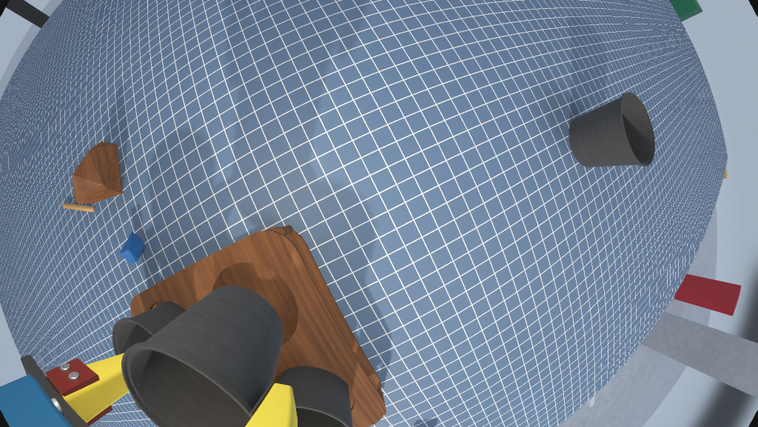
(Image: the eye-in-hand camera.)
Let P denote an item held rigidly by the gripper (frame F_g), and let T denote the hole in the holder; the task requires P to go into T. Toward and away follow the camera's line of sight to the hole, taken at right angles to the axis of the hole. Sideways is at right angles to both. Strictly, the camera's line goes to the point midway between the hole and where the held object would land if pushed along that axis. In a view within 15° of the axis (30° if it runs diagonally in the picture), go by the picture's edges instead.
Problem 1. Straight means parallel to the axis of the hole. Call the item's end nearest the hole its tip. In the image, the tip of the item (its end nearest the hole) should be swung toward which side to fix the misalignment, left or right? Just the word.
right
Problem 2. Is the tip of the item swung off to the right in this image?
No.
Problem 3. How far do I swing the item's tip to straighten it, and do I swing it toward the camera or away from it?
3.9°, away from the camera
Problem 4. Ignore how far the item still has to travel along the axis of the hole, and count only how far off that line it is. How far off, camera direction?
2.2 mm too far from the camera.
